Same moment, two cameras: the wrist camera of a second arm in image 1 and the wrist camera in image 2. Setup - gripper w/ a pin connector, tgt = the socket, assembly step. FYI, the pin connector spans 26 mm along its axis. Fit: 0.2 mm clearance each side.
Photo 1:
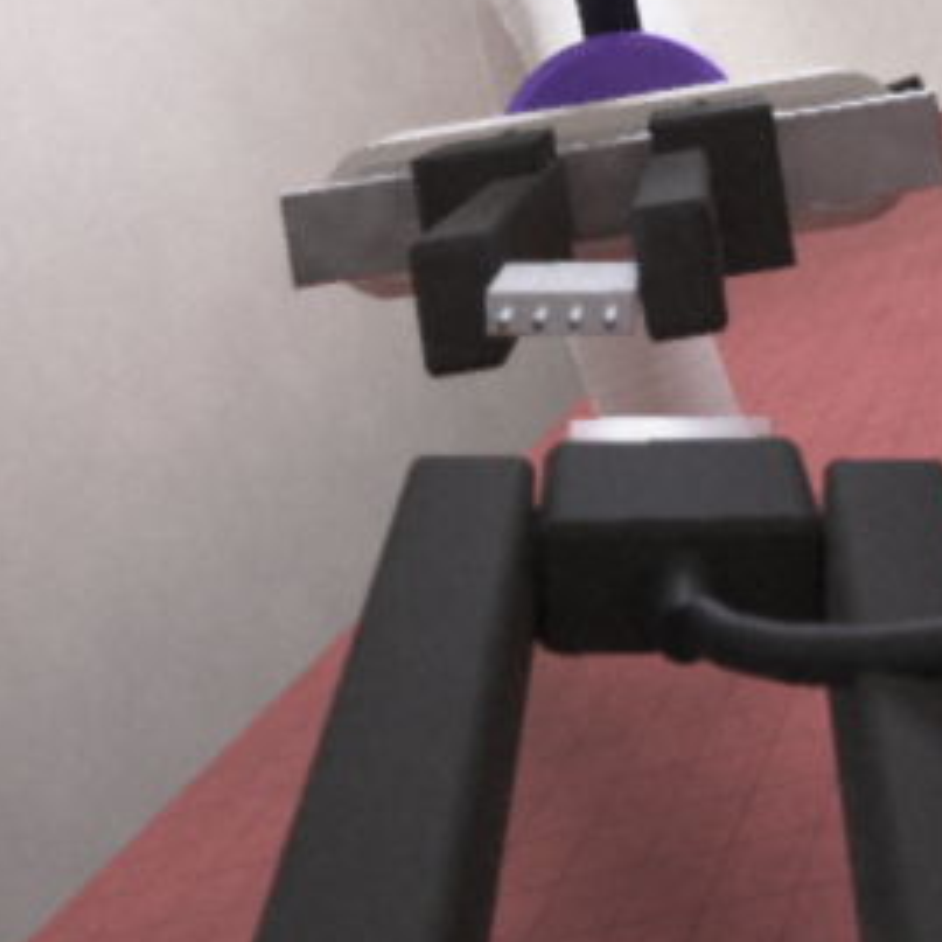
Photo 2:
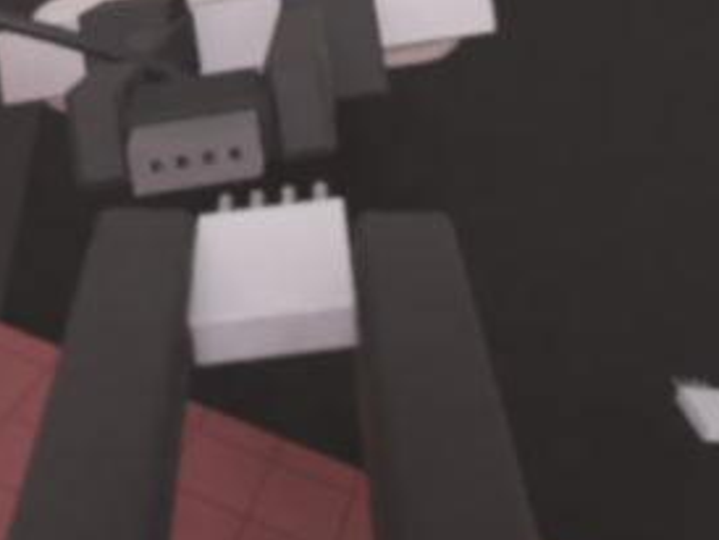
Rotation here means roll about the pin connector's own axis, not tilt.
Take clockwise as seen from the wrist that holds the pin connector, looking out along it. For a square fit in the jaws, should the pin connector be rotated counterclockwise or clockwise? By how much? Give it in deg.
clockwise, 8°

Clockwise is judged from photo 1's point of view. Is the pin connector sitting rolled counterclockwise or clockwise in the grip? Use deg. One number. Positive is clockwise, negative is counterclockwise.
8

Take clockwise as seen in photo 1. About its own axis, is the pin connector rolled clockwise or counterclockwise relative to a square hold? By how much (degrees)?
clockwise, 8°

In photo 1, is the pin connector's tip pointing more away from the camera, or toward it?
toward

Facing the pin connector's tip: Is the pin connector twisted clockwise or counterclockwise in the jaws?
clockwise

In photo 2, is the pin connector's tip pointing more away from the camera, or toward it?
away
